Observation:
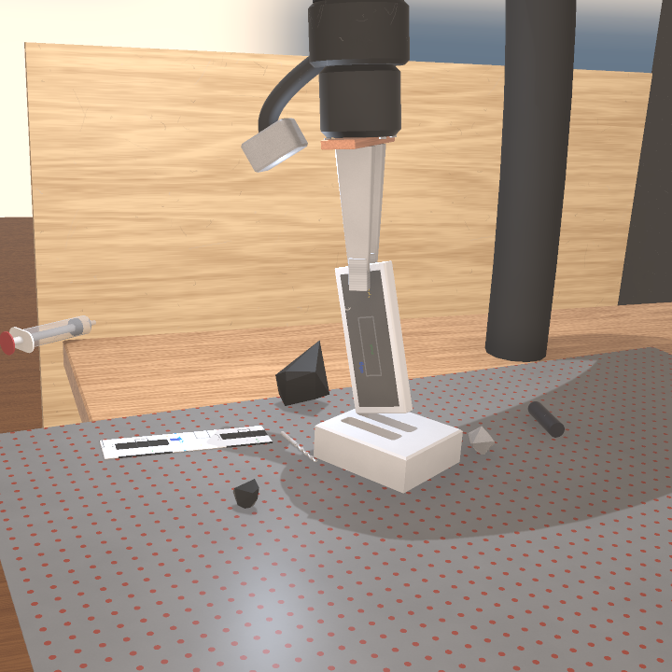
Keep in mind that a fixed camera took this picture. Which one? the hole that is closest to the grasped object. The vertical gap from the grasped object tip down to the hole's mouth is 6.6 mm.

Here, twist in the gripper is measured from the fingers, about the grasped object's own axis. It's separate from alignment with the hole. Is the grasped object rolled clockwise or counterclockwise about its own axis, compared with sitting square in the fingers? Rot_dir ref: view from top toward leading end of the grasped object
Clockwise
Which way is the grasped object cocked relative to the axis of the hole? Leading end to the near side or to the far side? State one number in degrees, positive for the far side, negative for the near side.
-11
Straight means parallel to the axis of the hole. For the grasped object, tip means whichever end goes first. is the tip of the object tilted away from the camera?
no
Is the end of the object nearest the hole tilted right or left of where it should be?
right
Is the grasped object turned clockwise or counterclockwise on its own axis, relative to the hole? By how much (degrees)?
Counterclockwise, 2°
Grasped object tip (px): [383, 411]
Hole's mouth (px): [387, 420]
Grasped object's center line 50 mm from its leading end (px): [374, 344]
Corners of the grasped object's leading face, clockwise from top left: [355, 413], [362, 410], [413, 410], [406, 413]
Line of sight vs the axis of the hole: 67°
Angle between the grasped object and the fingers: 11°
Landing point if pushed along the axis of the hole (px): [383, 420]
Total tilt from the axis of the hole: 16°
